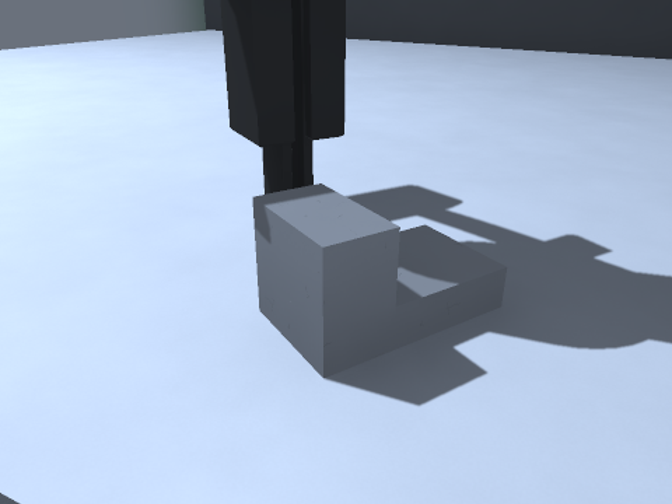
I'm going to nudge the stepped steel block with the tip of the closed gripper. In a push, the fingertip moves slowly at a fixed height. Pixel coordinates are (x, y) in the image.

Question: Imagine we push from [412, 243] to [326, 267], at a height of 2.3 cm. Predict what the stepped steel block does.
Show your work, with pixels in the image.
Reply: In the image, it goes mostly left.
The center of mass is at [362, 276]. Projected to the push's height, it's at [362, 257].
The push's line passes through the center of mass.
Pushing left, through the center of mass, slides it with almost no turn.
Answer: It slides along with almost no turn.
